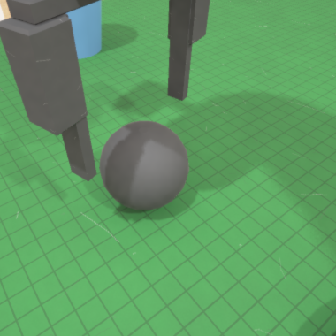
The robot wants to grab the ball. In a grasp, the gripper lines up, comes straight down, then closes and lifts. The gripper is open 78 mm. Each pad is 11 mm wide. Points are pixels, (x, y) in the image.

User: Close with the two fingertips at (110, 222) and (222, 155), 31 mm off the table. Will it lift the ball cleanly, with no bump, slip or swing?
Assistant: No.
